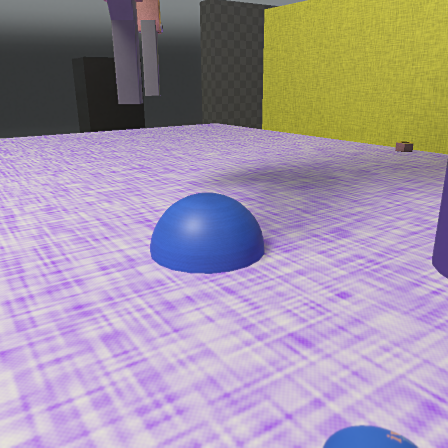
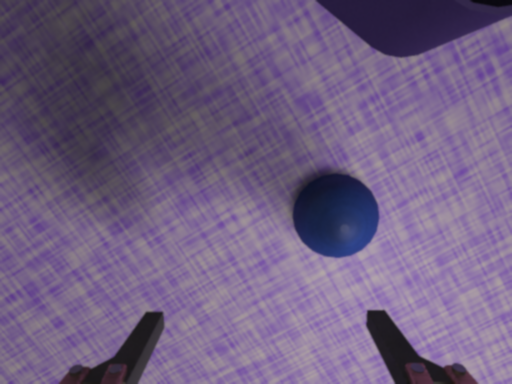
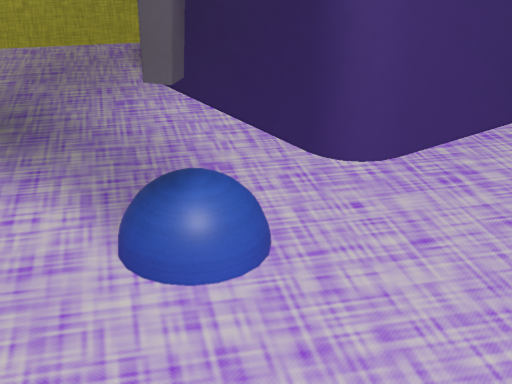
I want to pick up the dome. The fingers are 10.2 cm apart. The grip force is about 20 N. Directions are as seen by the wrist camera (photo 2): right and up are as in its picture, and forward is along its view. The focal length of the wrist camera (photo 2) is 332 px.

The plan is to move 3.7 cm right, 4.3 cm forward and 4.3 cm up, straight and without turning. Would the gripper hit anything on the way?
No

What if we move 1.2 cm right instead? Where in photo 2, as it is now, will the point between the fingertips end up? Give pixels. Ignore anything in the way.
(287, 319)

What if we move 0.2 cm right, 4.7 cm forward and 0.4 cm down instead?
(266, 297)

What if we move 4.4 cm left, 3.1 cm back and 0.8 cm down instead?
(159, 367)

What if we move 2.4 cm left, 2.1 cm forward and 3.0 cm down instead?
(221, 357)
